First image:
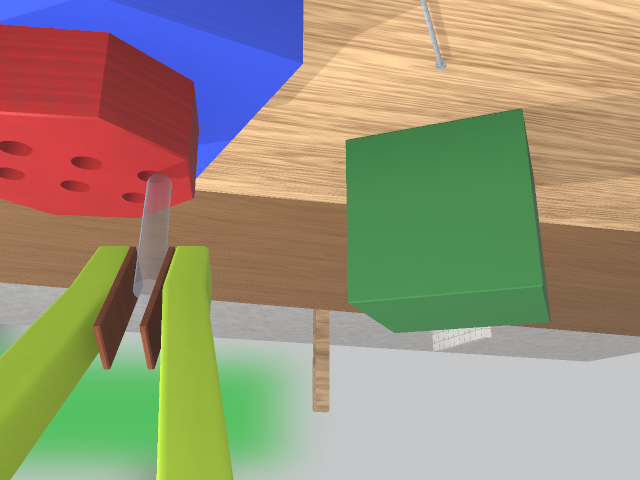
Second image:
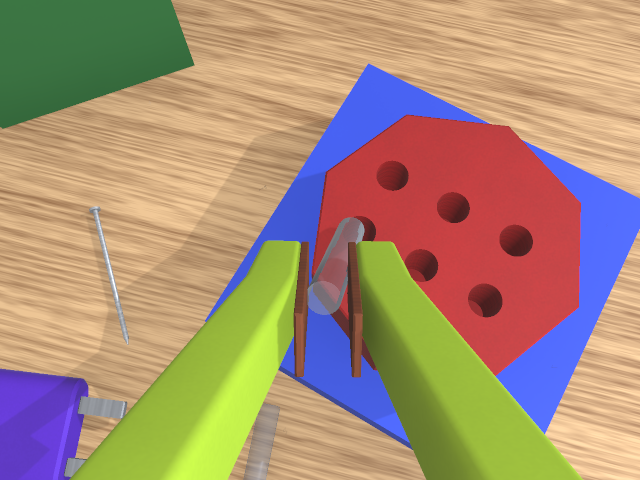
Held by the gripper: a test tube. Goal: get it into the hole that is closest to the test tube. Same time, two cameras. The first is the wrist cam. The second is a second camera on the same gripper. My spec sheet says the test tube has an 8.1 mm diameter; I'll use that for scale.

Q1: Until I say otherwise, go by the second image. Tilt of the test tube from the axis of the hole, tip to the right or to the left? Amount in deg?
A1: Right, 4 degrees

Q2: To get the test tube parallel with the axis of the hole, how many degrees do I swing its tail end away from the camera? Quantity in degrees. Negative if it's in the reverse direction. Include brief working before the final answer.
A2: Tip at (351, 229)
50 mm back along its center line: (326, 289)
If it were straight, that would be at (359, 163)
The difference has a component of 117.7 px nearer to the camera
At about 4.15 px/mm, that's 117.7 / 4.15 = 28.4 mm
Its tail end leans asin(28.4 / 50) = 35° that way, so its tip points further from the camera
=> +35
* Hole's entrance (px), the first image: (152, 176)
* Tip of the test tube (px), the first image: (159, 182)
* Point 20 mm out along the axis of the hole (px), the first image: (147, 232)
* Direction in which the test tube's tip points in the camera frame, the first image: [-0.15, -0.60, 0.79]
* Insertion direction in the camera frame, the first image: [0.00, -0.95, 0.32]
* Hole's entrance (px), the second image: (359, 231)
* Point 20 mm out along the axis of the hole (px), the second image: (362, 210)
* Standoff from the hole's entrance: 2.2 mm
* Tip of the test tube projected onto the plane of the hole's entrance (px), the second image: (351, 231)
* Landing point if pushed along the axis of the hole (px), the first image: (160, 177)
